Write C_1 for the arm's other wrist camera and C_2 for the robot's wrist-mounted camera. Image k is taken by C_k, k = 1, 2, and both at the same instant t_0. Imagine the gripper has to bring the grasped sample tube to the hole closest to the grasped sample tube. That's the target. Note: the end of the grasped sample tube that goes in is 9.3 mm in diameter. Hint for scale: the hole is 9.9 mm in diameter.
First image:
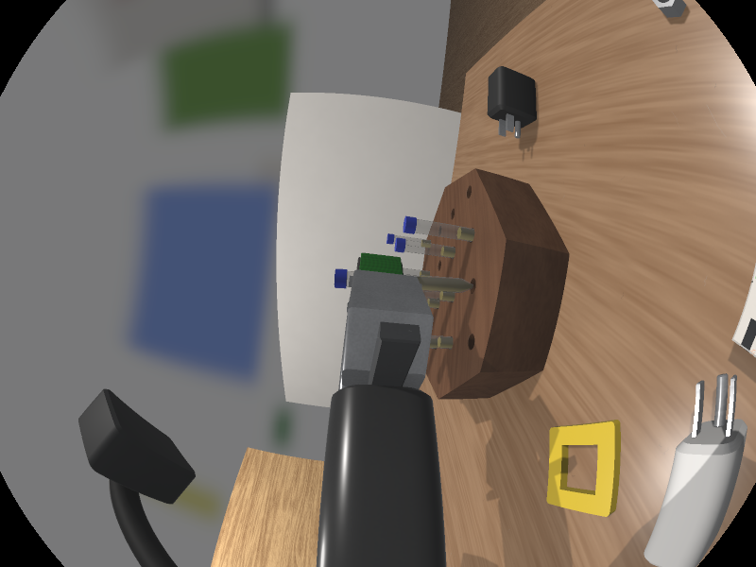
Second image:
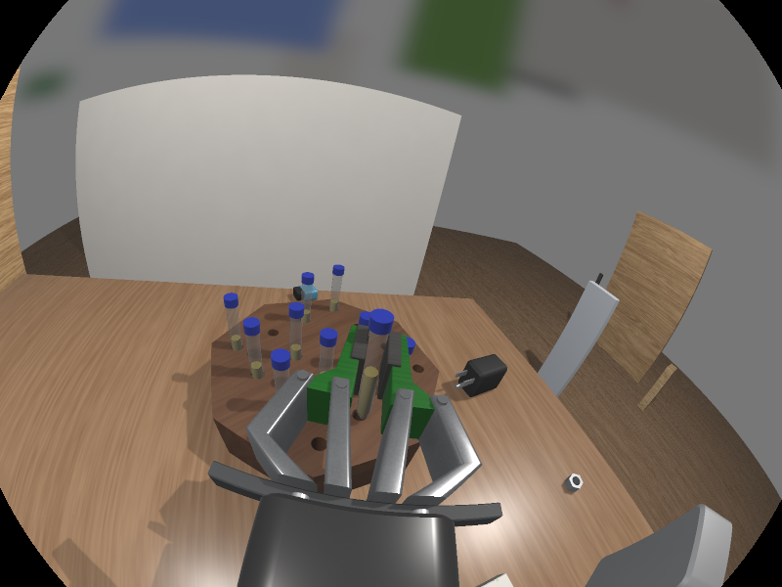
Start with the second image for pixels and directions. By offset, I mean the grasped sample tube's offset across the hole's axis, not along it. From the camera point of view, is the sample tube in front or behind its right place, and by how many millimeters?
In front, 3 mm

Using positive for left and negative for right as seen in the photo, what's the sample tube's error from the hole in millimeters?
-2 mm

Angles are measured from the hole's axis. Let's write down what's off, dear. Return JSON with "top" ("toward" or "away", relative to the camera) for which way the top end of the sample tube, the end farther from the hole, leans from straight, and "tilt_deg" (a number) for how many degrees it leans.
{"top": "toward", "tilt_deg": 3}

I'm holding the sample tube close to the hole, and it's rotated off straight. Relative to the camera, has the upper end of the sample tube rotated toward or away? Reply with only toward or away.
toward

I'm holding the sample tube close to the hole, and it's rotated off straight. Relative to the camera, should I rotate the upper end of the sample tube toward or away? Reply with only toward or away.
away
